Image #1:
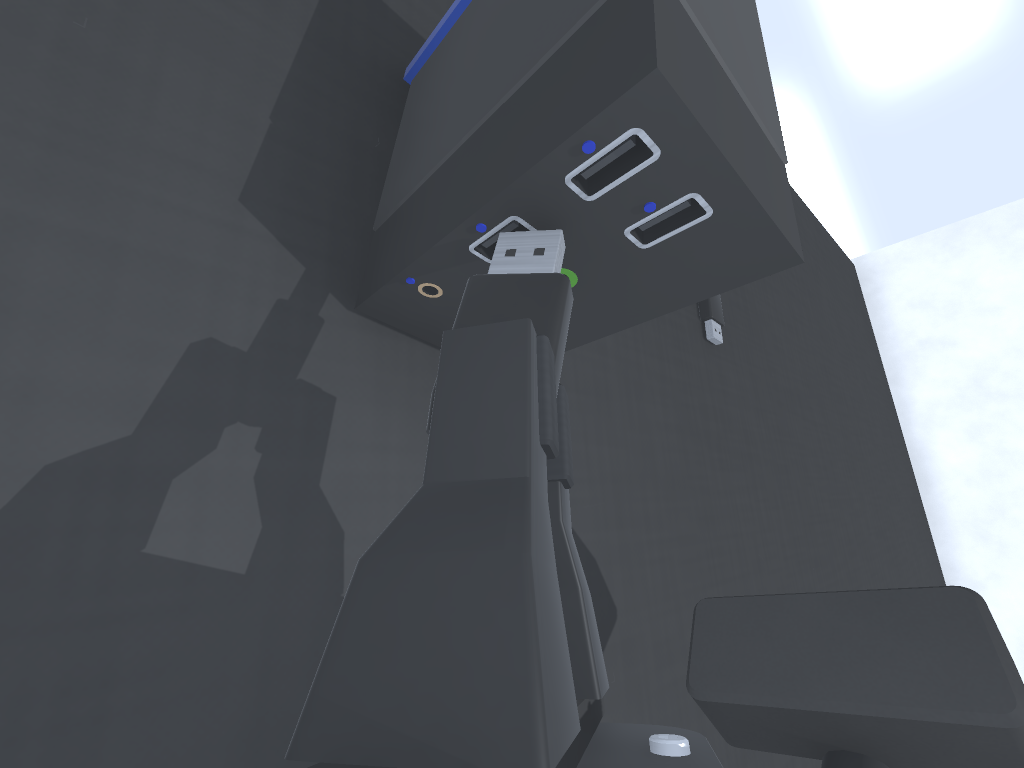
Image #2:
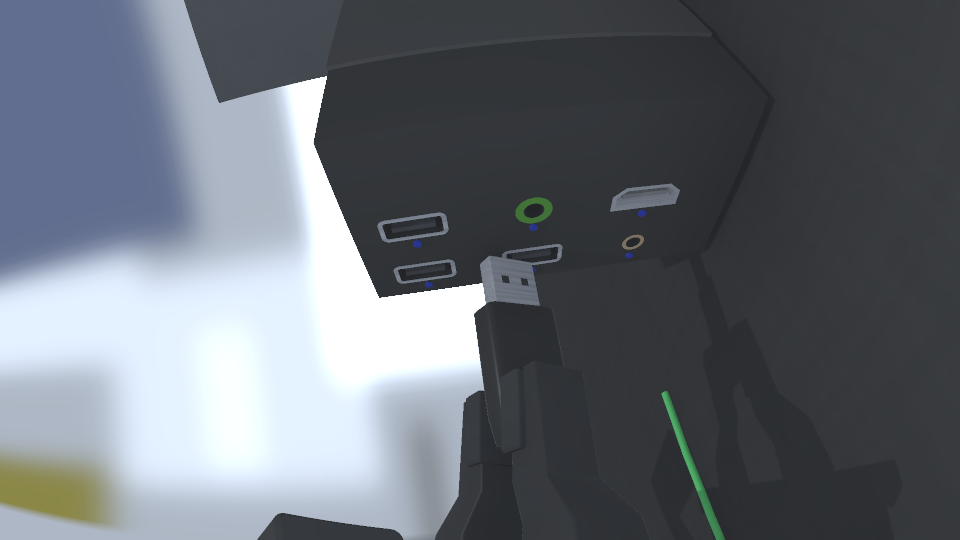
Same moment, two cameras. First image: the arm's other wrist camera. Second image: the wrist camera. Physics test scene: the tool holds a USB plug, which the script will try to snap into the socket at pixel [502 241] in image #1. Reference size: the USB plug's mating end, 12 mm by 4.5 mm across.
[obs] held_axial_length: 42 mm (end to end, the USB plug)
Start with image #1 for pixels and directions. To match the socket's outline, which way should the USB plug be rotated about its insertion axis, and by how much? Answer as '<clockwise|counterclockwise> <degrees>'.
counterclockwise 33
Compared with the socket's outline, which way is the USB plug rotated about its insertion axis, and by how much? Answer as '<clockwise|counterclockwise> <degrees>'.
clockwise 33
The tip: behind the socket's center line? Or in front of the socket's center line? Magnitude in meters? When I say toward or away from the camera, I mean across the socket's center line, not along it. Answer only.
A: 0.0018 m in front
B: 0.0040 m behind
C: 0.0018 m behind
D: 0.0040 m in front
D
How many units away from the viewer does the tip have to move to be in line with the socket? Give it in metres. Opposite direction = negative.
0.0040
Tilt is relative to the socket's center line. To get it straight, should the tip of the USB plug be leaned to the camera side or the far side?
Lean it 6° to the camera side.
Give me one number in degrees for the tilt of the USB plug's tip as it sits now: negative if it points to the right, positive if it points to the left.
-7°
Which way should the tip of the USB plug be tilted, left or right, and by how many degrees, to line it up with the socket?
Left, 7 degrees
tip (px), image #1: [532, 239]
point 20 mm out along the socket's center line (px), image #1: [491, 329]
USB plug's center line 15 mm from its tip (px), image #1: [517, 300]
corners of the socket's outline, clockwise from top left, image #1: [472, 248], [514, 218], [534, 233], [491, 261]
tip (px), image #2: [505, 262]
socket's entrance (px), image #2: [532, 256]
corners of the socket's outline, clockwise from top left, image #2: [506, 253], [558, 246], [557, 259], [506, 266]
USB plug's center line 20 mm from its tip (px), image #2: [519, 343]
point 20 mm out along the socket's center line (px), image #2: [549, 329]
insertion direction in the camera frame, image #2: [-0.13, -0.81, 0.57]
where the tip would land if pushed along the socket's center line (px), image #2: [504, 255]
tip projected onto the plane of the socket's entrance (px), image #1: [533, 230]
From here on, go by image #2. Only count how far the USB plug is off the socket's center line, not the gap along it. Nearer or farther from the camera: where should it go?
farther
